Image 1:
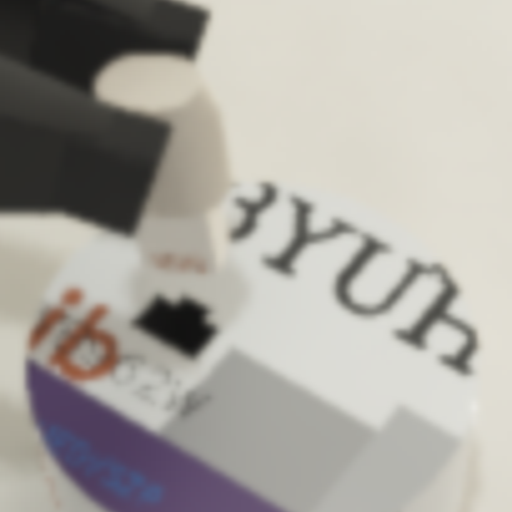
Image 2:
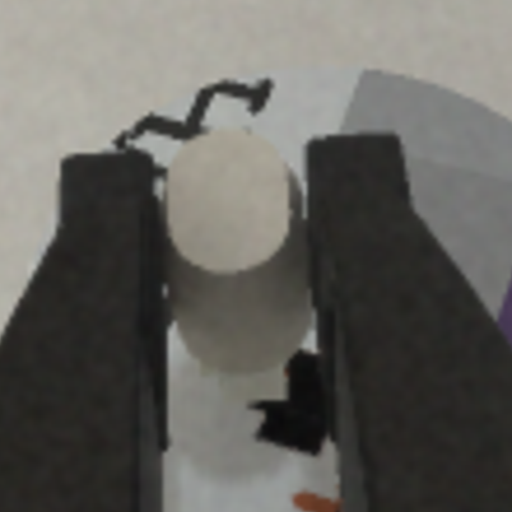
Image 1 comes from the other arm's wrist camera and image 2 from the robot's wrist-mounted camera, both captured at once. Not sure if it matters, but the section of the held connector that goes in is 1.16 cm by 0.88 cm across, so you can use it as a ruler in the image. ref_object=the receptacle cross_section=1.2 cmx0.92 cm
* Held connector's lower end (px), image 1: [186, 256]
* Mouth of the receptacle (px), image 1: [175, 327]
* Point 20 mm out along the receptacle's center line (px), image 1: [168, 242]
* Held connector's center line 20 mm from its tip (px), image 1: [165, 160]
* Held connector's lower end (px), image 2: [251, 351]
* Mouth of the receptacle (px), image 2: [304, 401]
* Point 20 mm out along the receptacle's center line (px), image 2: [304, 308]
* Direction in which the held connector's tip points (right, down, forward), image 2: [0.16, 0.42, 0.89]
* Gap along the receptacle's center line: 10 mm
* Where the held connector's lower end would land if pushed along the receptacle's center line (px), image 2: [254, 397]
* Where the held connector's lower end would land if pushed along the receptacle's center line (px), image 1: [189, 299]

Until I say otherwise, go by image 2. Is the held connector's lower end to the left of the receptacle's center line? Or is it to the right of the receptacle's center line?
Left

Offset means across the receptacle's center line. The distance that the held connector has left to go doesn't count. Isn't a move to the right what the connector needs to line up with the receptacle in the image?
Yes

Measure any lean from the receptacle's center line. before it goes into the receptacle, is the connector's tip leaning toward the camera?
no

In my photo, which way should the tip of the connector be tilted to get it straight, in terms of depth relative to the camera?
Toward the camera

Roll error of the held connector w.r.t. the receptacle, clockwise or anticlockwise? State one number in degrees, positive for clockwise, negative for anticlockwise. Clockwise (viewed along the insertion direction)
-23

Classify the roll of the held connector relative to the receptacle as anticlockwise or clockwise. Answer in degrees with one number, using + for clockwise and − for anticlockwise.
-23

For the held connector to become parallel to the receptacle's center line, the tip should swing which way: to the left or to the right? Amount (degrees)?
2 degrees left

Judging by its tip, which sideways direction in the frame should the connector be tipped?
Left

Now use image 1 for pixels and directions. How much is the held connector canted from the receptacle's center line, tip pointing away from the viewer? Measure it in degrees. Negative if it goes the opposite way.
-4

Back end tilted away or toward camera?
away

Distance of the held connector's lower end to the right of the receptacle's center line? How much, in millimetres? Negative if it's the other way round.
2

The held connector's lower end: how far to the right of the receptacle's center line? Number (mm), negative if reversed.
2
